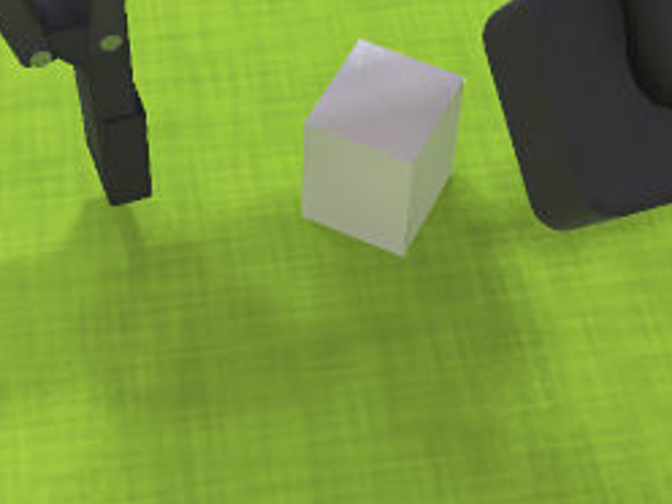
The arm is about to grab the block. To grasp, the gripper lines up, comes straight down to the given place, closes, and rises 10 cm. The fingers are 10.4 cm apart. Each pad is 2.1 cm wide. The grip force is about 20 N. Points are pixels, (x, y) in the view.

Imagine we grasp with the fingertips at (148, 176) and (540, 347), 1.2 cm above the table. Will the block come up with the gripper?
No.
